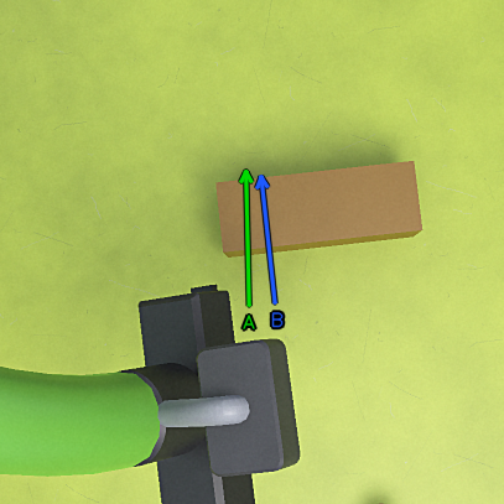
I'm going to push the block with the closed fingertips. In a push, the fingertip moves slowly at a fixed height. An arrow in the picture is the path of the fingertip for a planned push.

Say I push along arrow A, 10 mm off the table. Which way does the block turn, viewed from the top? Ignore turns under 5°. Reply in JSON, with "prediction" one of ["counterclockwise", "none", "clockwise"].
{"prediction": "clockwise"}
